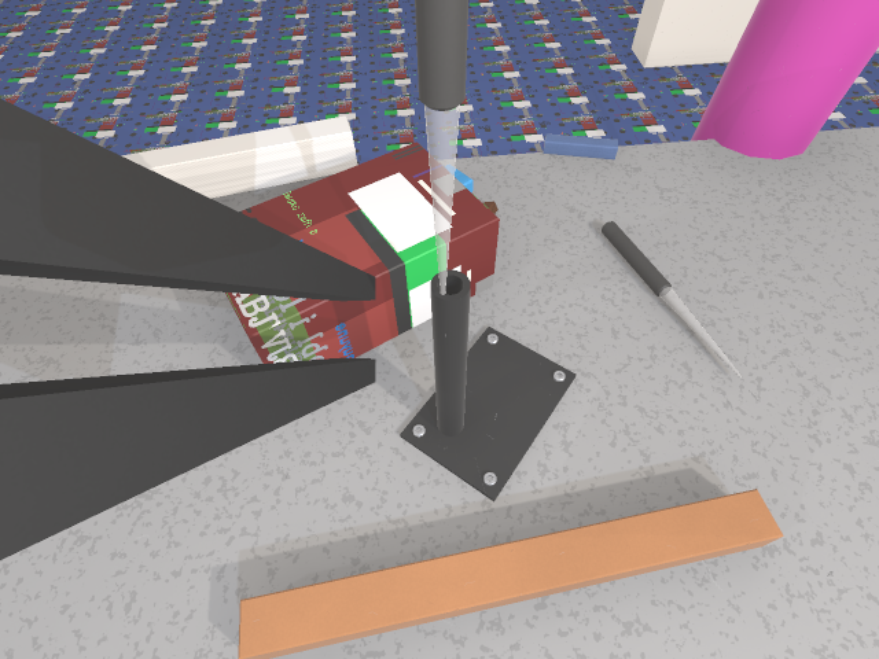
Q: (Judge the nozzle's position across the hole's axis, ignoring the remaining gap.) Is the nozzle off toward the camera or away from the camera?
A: toward the camera
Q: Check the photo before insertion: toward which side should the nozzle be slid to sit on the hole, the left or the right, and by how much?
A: The right, 2 mm
